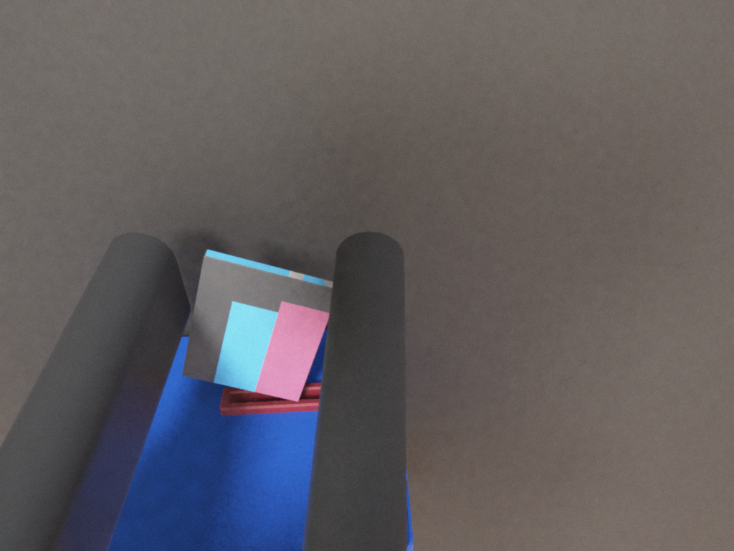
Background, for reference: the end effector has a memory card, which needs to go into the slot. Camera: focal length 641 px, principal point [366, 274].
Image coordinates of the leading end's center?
[241, 385]
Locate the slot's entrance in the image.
[287, 394]
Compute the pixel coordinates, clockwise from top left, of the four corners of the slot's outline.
[230, 392], [345, 386], [345, 395], [229, 401]
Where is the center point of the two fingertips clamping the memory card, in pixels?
[260, 280]
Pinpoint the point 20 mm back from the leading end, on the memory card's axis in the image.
[260, 317]
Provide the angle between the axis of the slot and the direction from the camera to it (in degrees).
40
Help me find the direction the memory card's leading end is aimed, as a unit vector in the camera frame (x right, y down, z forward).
[-0.29, 0.74, 0.61]
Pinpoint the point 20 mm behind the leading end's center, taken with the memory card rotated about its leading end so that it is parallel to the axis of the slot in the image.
[224, 315]
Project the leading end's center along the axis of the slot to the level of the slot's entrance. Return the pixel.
[244, 397]
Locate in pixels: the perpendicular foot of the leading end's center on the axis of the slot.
[285, 381]
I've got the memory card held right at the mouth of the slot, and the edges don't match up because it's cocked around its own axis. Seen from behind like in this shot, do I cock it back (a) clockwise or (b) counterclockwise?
b
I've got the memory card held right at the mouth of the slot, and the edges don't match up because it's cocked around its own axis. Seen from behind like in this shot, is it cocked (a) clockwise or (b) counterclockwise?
a
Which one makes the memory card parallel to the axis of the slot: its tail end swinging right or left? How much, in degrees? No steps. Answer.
19° left
